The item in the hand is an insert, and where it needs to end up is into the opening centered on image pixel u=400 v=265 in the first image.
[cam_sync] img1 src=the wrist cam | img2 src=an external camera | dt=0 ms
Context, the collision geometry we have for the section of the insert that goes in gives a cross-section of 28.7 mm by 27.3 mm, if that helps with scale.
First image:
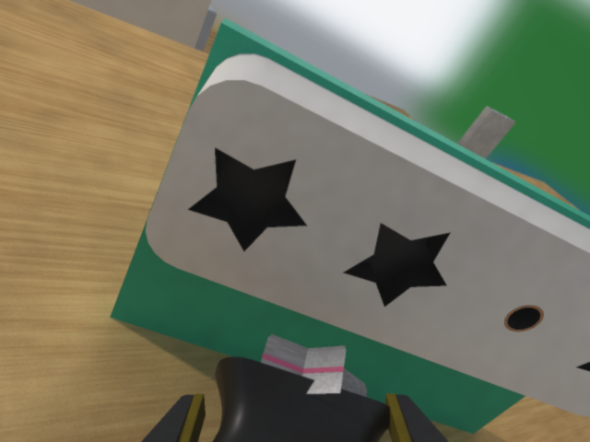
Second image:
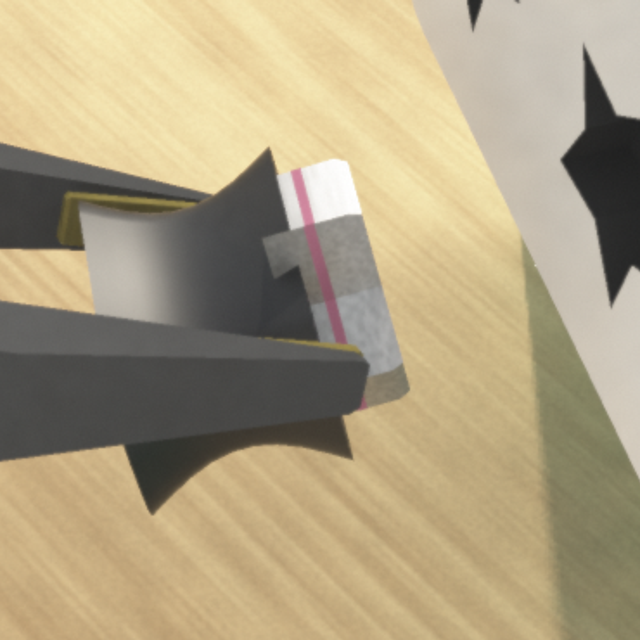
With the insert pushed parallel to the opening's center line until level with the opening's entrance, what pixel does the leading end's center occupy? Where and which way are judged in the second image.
x=535, y=246
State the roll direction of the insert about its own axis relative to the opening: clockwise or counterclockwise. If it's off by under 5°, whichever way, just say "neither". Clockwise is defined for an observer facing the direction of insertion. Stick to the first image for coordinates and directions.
counterclockwise
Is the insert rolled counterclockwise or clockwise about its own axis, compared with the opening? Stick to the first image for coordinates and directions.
counterclockwise
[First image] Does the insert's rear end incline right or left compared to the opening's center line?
left
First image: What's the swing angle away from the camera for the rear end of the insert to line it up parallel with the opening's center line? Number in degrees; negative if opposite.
-7
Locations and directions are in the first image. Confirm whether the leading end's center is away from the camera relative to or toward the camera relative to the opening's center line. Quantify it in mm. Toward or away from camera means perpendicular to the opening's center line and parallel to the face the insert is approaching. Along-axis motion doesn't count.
away, 11.0 mm
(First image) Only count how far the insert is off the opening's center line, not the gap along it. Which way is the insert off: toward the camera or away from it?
Away from the camera, 11.0 mm.
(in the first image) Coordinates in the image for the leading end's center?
x=309, y=365
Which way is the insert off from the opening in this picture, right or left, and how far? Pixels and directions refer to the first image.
Left, 26.8 mm
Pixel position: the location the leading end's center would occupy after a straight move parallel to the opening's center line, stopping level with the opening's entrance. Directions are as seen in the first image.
x=307, y=309
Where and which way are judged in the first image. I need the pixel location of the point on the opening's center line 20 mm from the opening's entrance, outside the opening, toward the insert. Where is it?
x=420, y=324
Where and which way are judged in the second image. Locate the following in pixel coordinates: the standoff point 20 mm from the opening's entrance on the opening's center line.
x=431, y=224
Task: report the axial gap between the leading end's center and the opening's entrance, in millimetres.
18.6 mm
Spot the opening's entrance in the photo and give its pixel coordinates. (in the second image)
x=614, y=186
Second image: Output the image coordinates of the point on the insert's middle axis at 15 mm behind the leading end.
x=251, y=315
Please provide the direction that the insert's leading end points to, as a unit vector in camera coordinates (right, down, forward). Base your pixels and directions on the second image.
[0.96, -0.27, -0.12]
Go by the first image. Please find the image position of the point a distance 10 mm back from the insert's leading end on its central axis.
x=301, y=405
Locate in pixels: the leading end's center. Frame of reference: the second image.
x=379, y=279
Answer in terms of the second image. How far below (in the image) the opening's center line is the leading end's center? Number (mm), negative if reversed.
+4.6
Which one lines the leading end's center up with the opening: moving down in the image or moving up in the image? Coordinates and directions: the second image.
up
